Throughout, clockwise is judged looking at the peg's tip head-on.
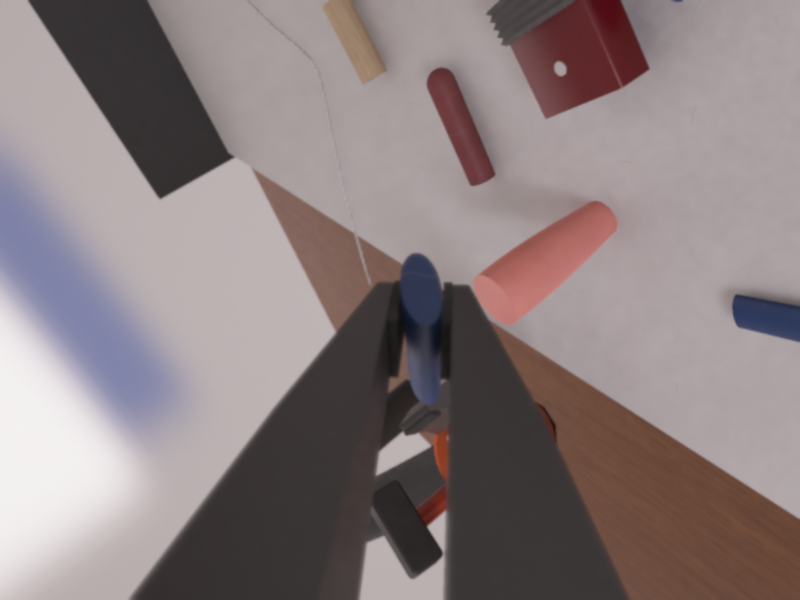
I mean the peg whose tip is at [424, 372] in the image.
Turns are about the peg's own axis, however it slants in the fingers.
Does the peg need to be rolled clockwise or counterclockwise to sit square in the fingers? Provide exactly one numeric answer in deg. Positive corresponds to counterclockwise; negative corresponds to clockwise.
12

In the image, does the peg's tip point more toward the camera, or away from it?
Away

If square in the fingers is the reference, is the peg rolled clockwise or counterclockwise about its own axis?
Clockwise
